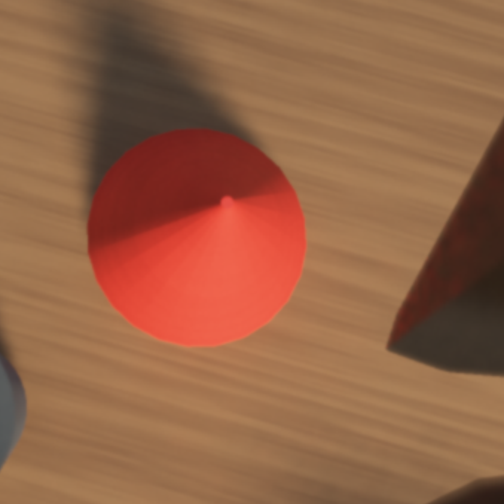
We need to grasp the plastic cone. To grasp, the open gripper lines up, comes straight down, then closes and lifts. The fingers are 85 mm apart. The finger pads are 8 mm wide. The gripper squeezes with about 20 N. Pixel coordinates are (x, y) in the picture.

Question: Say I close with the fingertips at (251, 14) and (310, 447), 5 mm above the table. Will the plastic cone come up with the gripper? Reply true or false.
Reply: false
